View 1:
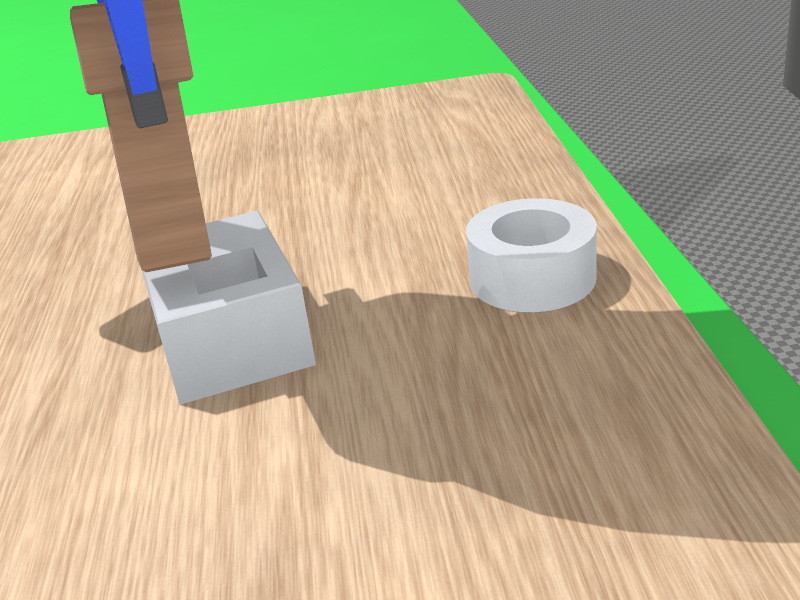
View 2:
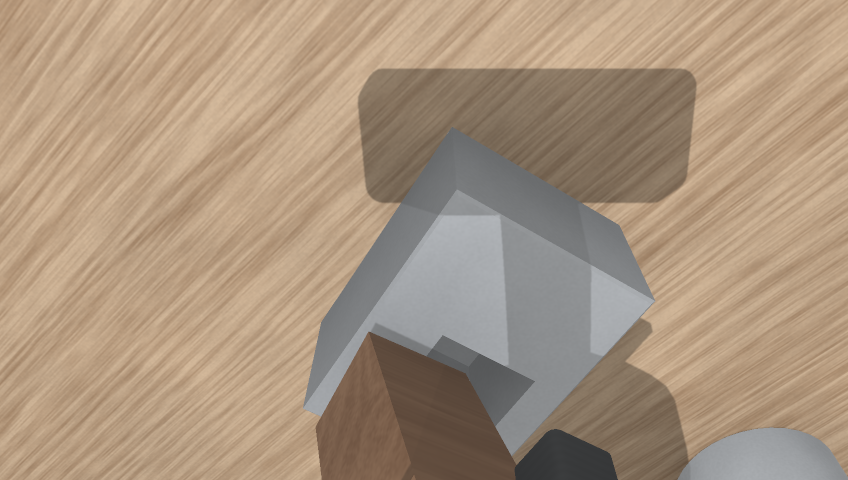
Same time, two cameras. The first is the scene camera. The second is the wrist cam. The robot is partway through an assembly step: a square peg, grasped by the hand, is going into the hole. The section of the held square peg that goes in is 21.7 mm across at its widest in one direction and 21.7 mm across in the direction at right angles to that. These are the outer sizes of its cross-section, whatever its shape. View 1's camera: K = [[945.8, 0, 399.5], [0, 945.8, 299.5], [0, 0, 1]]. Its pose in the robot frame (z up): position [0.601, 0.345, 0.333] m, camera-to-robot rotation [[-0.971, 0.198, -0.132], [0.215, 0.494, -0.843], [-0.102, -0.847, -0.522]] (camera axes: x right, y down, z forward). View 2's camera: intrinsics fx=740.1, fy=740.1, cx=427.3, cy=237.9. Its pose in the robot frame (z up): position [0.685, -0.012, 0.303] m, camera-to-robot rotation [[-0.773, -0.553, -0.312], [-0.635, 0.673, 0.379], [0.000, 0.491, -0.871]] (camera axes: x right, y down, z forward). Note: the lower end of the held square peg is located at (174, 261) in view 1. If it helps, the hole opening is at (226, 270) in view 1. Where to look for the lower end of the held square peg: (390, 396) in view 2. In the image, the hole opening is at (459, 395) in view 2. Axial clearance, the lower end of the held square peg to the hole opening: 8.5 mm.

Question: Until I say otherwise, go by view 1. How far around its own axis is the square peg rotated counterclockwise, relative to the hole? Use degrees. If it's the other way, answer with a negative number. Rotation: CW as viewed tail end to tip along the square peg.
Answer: 1
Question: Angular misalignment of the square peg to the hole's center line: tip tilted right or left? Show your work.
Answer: Tip at (174, 261)
30 mm back along its center line: (155, 168)
If it were straight, that would be at (152, 175)
The difference has a component of 4.2 px right
At about 3.33 px/mm, that's 4.2 / 3.33 = 1.3 mm
Its tail end leans asin(1.3 / 30) = 2° that way, so its tip points left
=> Left
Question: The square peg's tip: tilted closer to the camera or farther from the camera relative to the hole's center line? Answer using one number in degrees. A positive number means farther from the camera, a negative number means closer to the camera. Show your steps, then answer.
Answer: If it were straight, the square peg would be seen about 63° from end-on
It's seen about 80° from end-on
Its tail end leans 80 - 63 = 17° farther from the camera, so its tip points closer to the camera
=> -17
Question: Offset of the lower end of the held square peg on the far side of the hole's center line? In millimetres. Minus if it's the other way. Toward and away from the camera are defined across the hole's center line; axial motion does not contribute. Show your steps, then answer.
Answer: View 1: tip at (174, 261), hole at (226, 270)
View 2: tip at (390, 396), hole at (459, 395)
Let g be the gap along the axis, d the offset away from view 1's camera, and s the offset to the right in view 1
s ≈ -15.4 mm
In view 1 it looks 6.2 mm out along the axis: 0.88 g + 0.47 d + 0.01 s = 6.2
In view 2 it looks -0.3 mm out along the axis: 0.66 g - 0.58 d + 0.47 s = -0.3
Solving: g = 8.5 mm, d = -2.3 mm
=> -2.3
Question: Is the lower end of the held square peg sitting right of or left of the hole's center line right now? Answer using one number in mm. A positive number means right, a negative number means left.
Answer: -15.4
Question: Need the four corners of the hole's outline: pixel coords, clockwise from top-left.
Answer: (187, 263), (252, 247), (267, 276), (198, 294)
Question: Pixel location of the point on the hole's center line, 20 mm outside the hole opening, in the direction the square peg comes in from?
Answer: (214, 215)
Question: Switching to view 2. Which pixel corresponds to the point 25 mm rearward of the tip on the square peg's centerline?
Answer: (414, 470)
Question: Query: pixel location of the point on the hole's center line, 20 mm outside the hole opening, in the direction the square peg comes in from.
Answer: (463, 467)
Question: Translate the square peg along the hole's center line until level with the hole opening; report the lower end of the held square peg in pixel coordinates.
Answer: (392, 368)
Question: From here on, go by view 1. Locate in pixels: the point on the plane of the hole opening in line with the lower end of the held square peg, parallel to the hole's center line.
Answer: (180, 284)
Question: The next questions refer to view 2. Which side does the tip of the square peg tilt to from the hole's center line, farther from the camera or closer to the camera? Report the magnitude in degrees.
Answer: Farther, 13°
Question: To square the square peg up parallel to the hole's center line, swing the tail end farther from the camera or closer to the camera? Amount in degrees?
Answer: Farther, 13°
